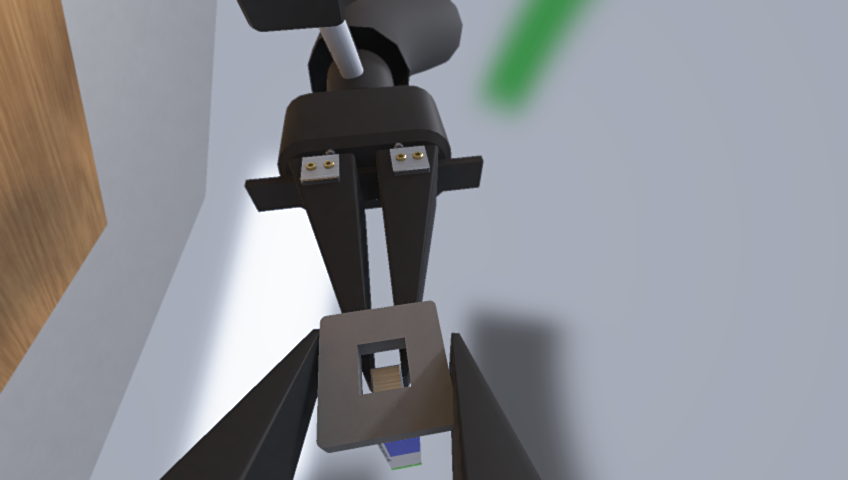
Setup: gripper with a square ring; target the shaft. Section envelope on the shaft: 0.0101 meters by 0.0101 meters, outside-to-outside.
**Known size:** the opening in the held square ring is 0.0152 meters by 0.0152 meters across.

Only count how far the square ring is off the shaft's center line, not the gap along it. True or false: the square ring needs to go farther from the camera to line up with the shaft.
False

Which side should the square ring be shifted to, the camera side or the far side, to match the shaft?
The camera side, 1.6 mm.

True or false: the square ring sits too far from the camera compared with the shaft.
True

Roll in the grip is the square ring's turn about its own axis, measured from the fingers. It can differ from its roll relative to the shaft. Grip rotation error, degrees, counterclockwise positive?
+11.0°
